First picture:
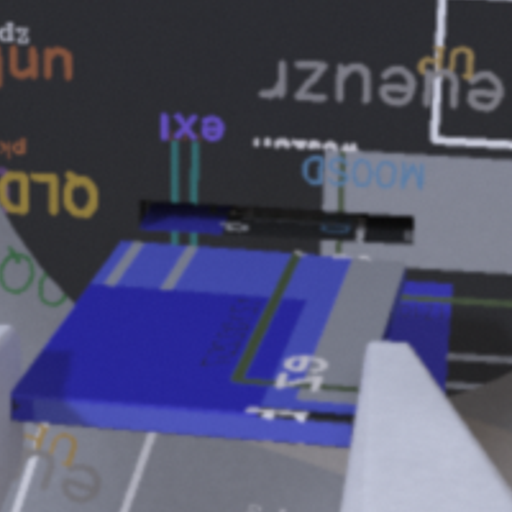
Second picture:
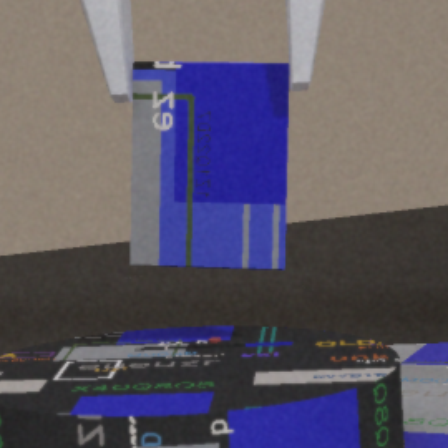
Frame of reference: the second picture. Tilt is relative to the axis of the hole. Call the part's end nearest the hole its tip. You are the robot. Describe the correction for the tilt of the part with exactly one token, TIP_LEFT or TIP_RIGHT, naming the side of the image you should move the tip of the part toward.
TIP_RIGHT
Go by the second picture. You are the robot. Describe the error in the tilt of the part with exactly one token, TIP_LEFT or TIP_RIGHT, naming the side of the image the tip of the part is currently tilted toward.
TIP_LEFT
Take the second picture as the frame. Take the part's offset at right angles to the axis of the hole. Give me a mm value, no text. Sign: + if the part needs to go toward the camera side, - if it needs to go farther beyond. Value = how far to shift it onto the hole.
-0.9
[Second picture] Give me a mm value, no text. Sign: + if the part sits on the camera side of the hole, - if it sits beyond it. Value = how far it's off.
0.9
